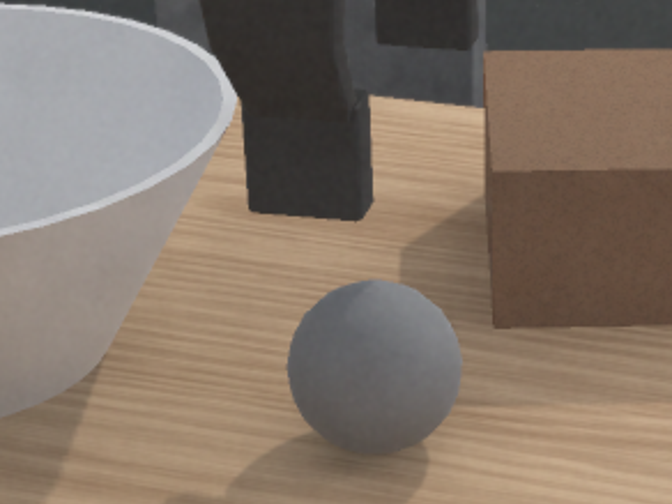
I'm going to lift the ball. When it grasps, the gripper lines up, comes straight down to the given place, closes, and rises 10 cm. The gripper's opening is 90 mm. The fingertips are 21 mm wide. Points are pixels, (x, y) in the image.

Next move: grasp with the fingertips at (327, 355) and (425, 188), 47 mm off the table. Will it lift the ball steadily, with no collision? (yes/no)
no
